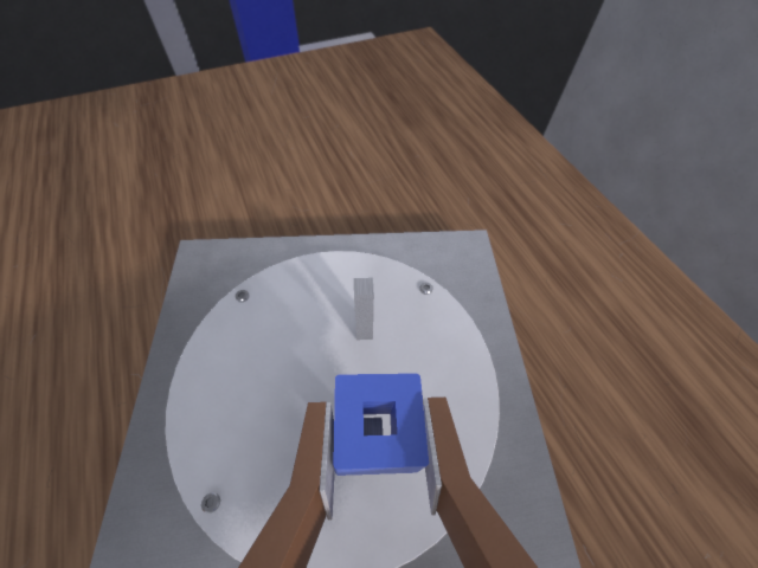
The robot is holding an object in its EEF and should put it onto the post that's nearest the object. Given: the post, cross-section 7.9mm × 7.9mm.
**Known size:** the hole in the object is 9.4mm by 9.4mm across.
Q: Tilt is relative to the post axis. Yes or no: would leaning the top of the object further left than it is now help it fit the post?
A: yes
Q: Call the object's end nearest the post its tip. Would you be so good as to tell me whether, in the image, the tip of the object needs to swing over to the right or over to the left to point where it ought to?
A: It needs to swing 3° over to the right.
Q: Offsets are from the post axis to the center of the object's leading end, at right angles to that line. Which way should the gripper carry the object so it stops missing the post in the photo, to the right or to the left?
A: It should carry it to the left.
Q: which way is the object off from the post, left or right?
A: right
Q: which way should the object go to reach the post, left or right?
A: left
